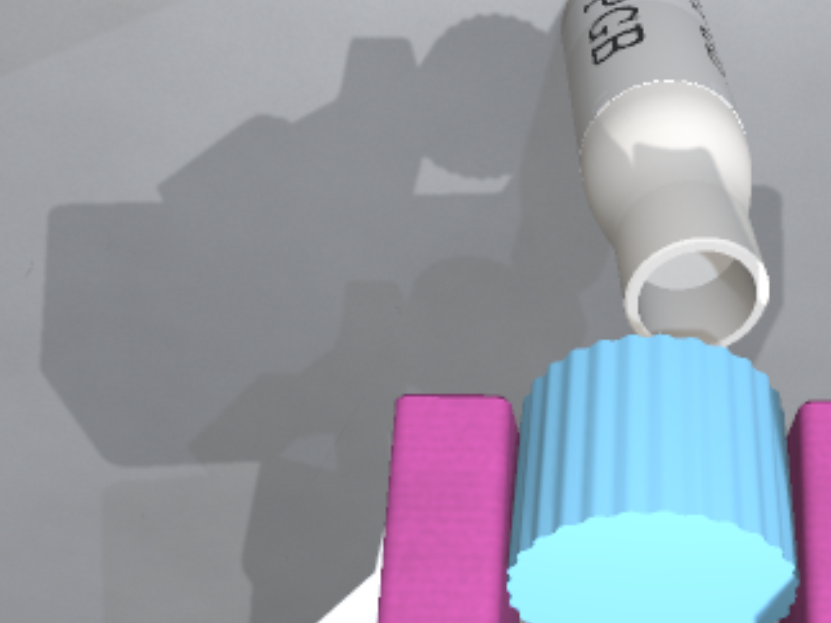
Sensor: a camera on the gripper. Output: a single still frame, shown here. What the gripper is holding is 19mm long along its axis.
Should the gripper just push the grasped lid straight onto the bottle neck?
Not yet. Swing the grasped lid's tail end 8° right and 6° to the near side, pivoting on its leading end. Shift the grasped lid 7.8 mm right and 14.5 mm to the far side. Then push it straight on.
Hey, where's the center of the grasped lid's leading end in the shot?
x=652, y=424
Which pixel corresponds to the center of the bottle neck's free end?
x=697, y=300
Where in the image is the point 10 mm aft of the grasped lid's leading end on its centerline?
x=652, y=506
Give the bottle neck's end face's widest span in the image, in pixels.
147
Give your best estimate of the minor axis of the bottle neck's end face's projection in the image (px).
115
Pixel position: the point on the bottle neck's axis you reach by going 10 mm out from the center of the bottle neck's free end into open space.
x=709, y=350
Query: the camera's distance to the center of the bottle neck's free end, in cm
14.9 cm
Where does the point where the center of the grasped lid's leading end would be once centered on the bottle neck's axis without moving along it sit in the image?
x=745, y=501
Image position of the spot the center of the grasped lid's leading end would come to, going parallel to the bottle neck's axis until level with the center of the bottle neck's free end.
x=617, y=222
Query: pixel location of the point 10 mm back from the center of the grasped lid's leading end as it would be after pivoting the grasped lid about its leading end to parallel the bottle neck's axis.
x=665, y=497
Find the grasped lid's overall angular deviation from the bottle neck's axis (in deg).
10
